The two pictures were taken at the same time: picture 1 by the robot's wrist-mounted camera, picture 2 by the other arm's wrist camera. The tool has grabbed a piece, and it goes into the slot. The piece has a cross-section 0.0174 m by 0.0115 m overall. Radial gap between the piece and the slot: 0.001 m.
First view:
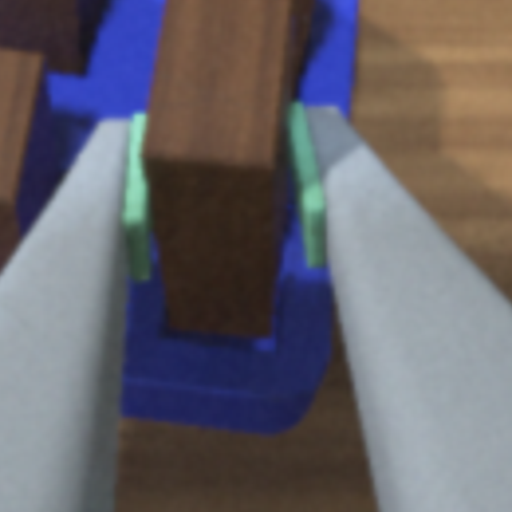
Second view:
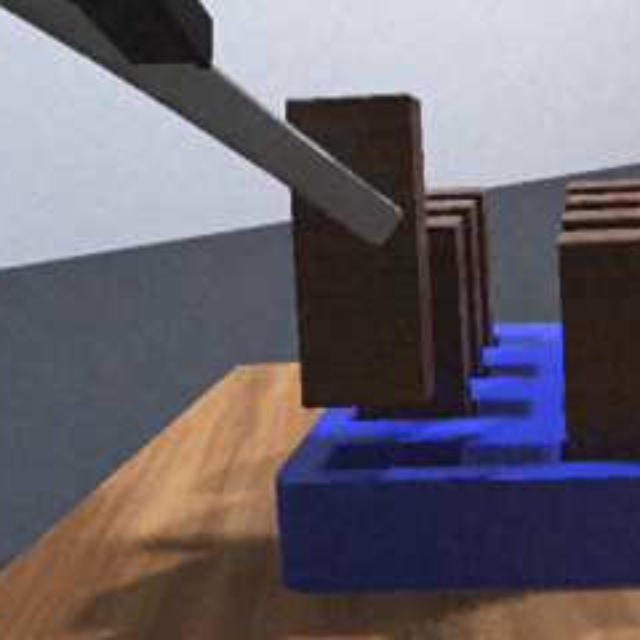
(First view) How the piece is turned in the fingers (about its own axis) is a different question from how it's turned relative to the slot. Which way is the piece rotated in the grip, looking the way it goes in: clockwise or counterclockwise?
clockwise

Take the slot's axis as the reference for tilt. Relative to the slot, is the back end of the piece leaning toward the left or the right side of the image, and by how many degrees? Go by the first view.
Toward the left side, 5.5 degrees

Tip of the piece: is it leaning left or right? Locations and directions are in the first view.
Right.

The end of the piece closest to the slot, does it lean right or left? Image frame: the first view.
It leans right.

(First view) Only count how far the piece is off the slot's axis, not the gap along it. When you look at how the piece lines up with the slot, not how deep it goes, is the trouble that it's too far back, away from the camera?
No
